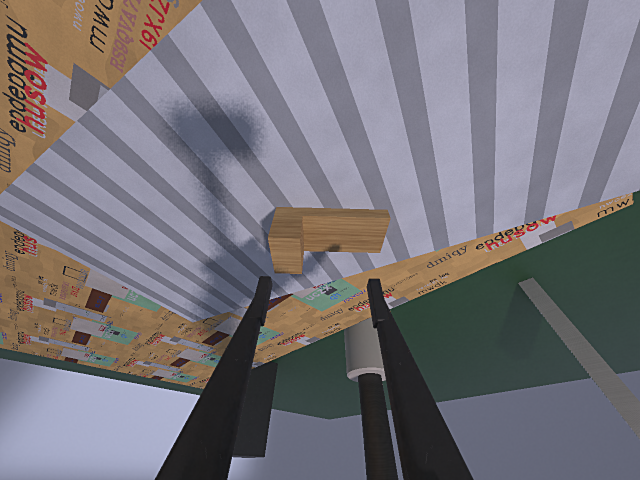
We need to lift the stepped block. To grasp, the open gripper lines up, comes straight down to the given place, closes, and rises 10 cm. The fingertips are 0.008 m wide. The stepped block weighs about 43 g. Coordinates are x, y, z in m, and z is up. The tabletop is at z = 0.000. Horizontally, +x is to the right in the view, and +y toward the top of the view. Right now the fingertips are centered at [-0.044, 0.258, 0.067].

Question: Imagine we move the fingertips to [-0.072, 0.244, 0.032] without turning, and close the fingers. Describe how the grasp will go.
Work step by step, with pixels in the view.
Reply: Open fingertips: [249, 255] and [325, 257]
Their height above the table: 0.032 m
Way in: clear.
The fingers overlap it by 0.007 m from their tips.
Width at the pads: 0.022 m
Once gripped, the pads press on it head-on.
Weight: about 43 g
Center of mass: [316, 235], 0.024 m horizontally from the middle of where it's gripped
The pads can hold that.
Answer: It's held firmly, and lifts cleanly.

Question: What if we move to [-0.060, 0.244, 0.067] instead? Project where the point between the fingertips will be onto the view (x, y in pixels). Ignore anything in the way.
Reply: [297, 293]
